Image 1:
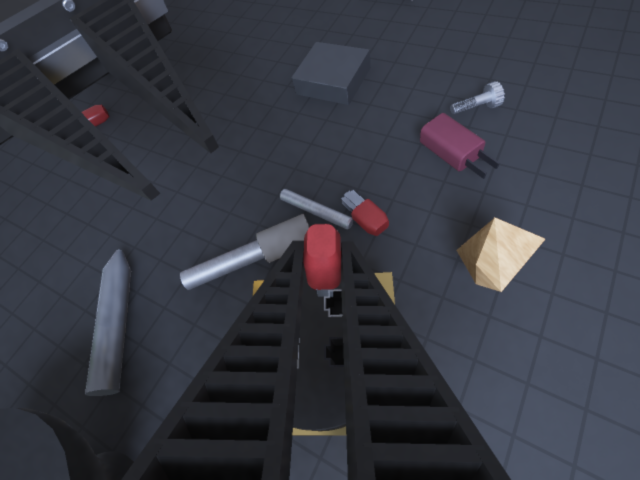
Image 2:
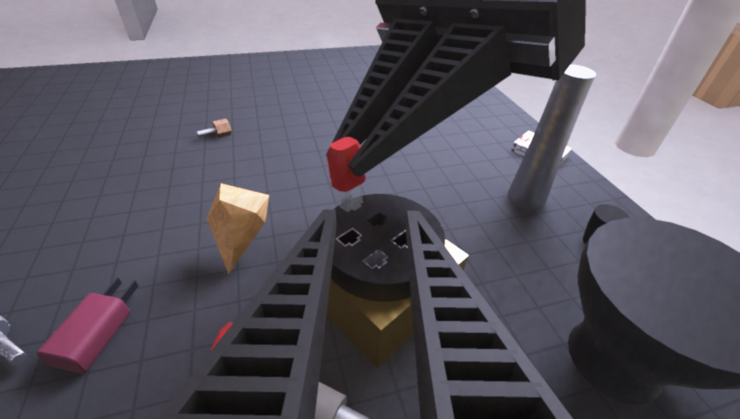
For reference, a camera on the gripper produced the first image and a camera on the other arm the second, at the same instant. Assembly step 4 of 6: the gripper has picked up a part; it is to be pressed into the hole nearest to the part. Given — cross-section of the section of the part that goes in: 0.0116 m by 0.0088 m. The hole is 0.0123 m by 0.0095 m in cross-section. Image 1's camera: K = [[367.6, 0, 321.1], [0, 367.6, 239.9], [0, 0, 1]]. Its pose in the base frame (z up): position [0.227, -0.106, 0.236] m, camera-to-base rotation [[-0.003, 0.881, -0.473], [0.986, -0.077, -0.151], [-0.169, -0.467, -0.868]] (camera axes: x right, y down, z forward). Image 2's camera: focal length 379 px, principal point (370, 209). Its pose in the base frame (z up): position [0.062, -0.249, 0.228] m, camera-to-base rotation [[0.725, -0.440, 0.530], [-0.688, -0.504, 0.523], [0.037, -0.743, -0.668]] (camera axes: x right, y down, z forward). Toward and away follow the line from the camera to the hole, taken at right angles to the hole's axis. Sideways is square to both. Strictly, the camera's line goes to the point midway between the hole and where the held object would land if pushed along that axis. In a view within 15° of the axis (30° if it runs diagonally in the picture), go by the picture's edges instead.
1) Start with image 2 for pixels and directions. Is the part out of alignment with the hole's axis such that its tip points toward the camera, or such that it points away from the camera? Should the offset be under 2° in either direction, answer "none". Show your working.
Tip at (351, 205)
30 mm back along its center line: (345, 158)
If it were straight, that would be at (351, 160)
The difference has a component of 2.6 px away from the camera
At about 1.12 px/mm, that's 2.6 / 1.12 = 2.3 mm
Its top leans asin(2.3 / 30) = 4° that way, so its tip points toward the camera
So: toward

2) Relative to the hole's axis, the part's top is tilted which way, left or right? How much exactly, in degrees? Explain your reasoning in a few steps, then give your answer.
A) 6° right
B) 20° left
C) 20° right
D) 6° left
Tip at (351, 205)
30 mm back along its center line: (345, 158)
If it were straight, that would be at (351, 160)
The difference has a component of 5.9 px left
At about 1.97 px/mm, that's 5.9 / 1.97 = 3.0 mm
Its top leans asin(3.0 / 30) = 6° that way, so its tip points right
So: D

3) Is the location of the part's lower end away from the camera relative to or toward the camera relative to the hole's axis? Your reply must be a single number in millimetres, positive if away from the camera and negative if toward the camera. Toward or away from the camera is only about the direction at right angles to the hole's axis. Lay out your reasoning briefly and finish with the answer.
Image 2: tip at (351, 205), hole at (349, 237)
Image 1: tip at (325, 284), hole at (337, 302)
Let g be the gap along the axis, d the offset away from image 2's camera, and s the offset to the right in image 2
s ≈ 1.3 mm
In image 2 it looks 17.8 mm out along the axis: 0.69 g + 0.72 d = 17.8
In image 1 it looks 9.3 mm out along the axis: 0.34 g - 0.83 d - 0.44 s = 9.3
Solving: g = 26.8 mm, d = -0.9 mm
So: -0.9

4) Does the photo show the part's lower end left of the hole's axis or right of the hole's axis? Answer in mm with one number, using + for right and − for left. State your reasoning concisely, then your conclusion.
Tip at (351, 205), hole at (349, 237)
Gap along the axis ≈ 26.7 mm
Pushed straight in, it lands at (351, 238)
Its miss has a component of 2.1 px right
Scale that way ≈ 1.65 px/mm
Offset = 2.1 / 1.65 = 1.3 mm
So: 1.3
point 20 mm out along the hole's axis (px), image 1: (331, 288)
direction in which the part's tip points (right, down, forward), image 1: [0.05, 0.49, 0.87]
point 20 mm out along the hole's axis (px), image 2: (349, 212)
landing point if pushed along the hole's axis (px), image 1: (334, 303)
